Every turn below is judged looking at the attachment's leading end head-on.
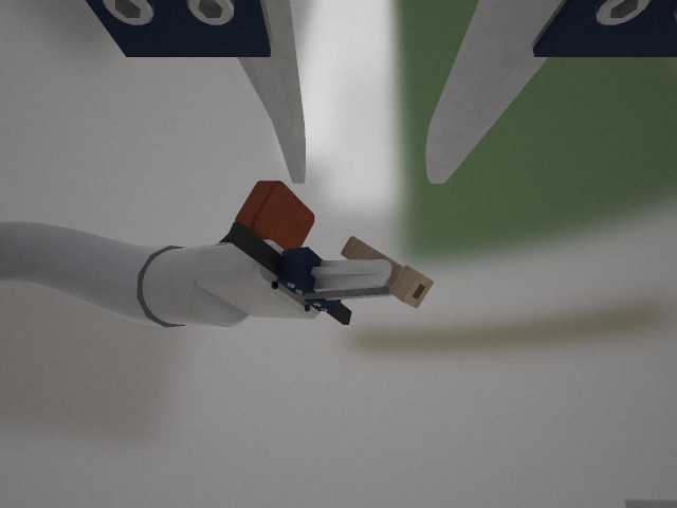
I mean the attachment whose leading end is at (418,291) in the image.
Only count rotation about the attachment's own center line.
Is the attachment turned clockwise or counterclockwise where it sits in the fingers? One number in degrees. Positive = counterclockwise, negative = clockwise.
11
